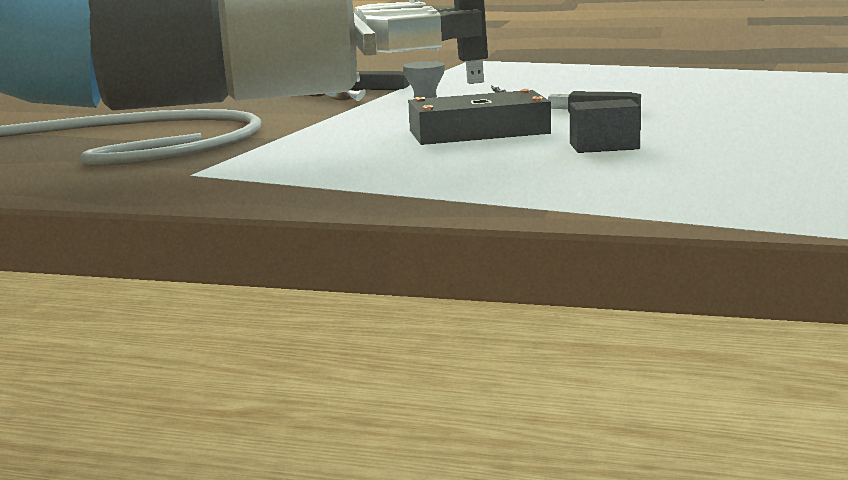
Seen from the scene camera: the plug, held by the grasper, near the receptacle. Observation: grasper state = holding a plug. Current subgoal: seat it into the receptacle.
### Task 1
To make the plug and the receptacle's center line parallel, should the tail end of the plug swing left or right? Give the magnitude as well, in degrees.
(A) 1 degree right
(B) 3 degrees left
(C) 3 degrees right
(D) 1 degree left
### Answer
C
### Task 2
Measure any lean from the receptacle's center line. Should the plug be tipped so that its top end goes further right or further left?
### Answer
right
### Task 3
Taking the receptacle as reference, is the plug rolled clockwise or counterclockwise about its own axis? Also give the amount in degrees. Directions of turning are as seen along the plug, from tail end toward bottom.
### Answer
Can't tell exactly from this view: probably between 17 degrees clockwise and 13 degrees counterclockwise. A closer look or another angle would help.
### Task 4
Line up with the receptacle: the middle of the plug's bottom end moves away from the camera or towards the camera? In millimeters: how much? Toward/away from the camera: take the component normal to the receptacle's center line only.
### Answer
Can't tell exactly from this view: probably between 1.0 mm away and 12.0 mm away. I'd look again from closer, or from another side.
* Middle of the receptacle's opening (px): (480, 101)
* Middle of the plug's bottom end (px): (475, 82)
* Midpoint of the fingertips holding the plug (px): (475, 20)
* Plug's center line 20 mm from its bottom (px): (472, 43)
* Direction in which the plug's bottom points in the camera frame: [0.09, 0.95, 0.30]
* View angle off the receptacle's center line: 78 degrees
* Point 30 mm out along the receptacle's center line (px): (479, 43)
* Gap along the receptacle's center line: 11.2 mm
